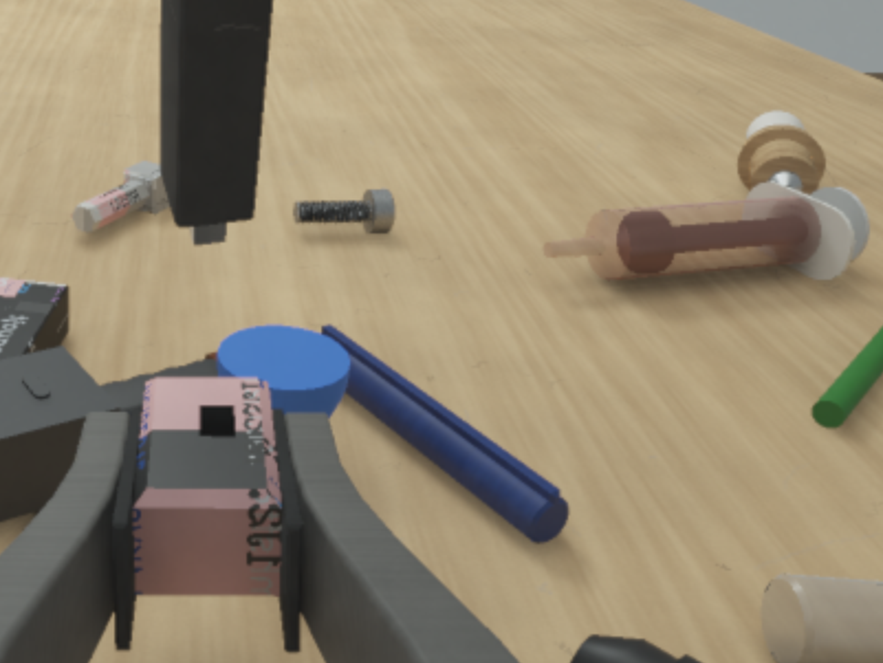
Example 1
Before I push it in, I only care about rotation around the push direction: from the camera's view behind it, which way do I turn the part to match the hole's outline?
Clockwise
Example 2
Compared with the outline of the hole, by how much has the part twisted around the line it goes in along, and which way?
Anticlockwise, 12°.
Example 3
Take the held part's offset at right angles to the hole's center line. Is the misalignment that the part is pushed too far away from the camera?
Yes
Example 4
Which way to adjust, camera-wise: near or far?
Near.
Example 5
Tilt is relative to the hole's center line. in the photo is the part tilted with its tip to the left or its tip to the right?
left
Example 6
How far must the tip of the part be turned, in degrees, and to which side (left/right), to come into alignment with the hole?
2 degrees, right
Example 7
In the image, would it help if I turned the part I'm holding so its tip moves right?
Yes
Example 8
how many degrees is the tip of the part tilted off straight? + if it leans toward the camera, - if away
-20°
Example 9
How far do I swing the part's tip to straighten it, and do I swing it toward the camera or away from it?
20°, toward the camera
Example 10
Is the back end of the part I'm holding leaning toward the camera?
Yes.
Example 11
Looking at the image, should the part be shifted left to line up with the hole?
No
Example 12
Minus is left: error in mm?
-1.9 mm
